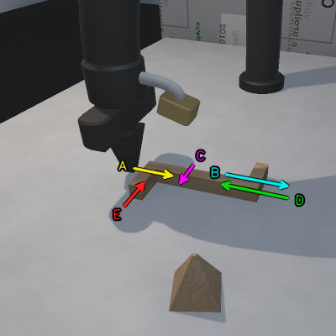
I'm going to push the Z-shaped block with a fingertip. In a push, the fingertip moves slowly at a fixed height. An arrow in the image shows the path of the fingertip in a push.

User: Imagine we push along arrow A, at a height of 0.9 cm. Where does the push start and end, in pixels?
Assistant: From (134, 168) to (171, 175)

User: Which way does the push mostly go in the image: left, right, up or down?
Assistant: right

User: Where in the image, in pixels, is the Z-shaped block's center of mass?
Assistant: (200, 180)

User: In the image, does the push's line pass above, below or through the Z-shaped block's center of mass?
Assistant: Through it

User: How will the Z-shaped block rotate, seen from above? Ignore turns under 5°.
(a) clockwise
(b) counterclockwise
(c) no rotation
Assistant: c
